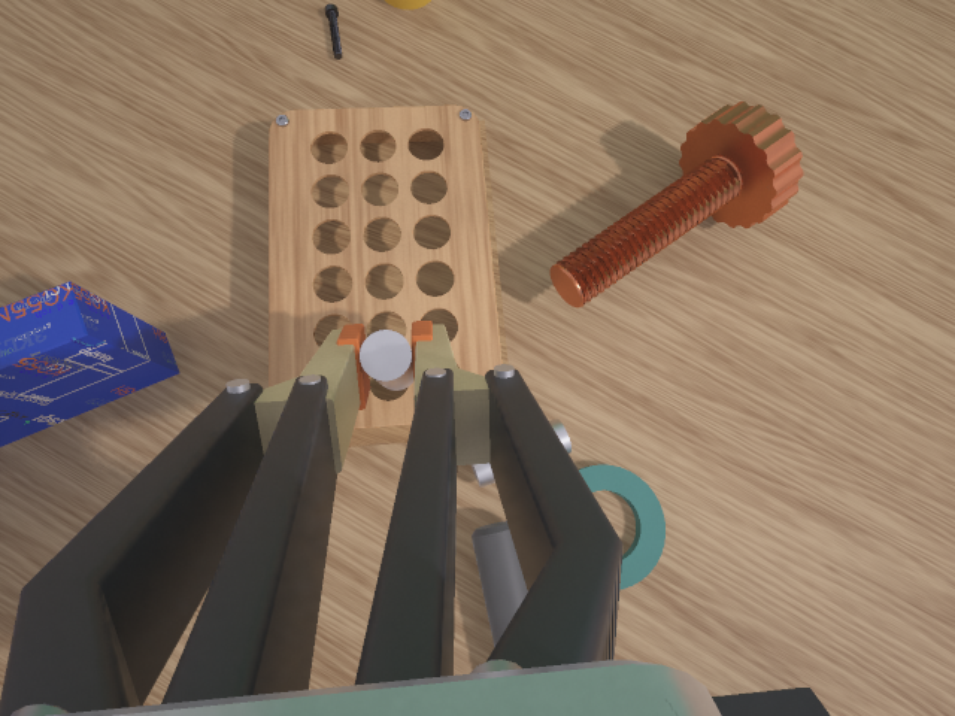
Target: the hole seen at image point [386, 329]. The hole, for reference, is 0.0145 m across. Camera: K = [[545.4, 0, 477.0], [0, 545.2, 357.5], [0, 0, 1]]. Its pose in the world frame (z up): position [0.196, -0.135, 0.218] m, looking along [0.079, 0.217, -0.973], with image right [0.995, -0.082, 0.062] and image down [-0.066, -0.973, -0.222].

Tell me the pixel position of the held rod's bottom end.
(396, 369)
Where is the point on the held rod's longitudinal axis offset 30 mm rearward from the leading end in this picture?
(388, 358)
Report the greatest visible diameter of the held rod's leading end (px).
42 px
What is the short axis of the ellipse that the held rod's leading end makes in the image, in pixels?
41 px
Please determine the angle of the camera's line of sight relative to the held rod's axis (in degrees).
7.7 deg
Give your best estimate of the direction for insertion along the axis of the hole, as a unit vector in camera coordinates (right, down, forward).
[-0.06, 0.22, 0.97]
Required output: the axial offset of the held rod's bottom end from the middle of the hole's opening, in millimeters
8.3 mm
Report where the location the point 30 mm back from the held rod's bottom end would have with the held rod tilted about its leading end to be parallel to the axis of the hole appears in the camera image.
(387, 349)
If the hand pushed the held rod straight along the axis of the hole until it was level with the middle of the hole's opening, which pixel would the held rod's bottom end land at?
(398, 374)
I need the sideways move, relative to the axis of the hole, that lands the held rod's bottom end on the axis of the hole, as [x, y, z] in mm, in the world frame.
[-3.4, 16.8, 0.0]
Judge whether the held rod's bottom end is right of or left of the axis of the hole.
right
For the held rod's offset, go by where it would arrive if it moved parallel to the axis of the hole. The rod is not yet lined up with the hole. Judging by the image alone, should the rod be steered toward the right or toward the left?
Toward the left
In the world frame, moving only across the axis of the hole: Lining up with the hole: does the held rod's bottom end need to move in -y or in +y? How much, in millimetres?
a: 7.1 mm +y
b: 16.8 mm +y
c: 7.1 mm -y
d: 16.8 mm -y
b
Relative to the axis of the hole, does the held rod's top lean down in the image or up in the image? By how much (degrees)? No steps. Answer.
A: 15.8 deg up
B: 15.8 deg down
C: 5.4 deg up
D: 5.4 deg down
D
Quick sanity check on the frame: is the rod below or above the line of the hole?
Below
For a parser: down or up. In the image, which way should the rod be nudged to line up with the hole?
up
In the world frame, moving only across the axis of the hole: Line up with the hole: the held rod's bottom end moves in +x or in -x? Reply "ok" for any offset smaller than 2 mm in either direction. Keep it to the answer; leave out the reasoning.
-x
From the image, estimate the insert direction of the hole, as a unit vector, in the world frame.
[0.00, 0.00, -1.00]
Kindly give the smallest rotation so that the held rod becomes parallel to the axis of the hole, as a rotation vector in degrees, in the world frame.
[-5, 0, 0]
